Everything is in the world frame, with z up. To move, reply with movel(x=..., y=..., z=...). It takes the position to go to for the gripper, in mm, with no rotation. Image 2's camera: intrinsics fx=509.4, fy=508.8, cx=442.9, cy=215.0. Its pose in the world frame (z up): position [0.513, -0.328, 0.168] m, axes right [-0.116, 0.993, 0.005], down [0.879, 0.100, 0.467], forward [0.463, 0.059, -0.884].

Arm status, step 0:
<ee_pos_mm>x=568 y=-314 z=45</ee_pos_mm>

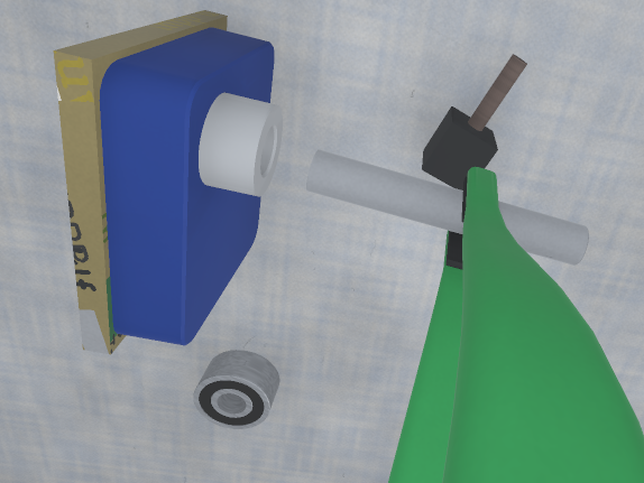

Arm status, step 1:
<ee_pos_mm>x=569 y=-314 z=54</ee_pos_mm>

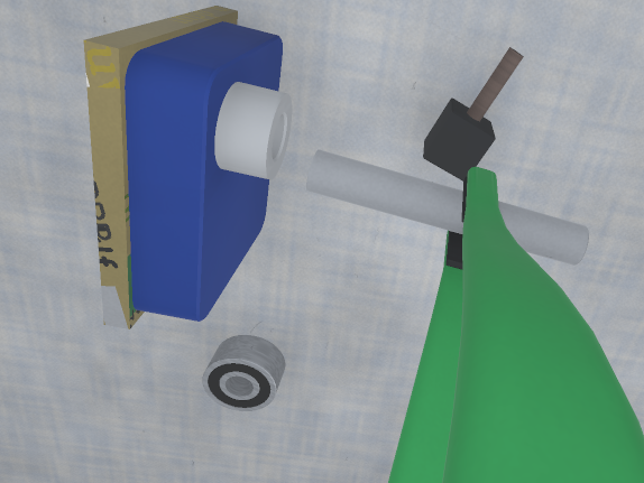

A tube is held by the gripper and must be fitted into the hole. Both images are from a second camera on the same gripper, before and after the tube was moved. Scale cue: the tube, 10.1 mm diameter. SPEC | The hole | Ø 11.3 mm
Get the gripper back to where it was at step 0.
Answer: movel(x=568, y=-314, z=45)
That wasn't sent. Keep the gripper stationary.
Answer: movel(x=569, y=-314, z=54)
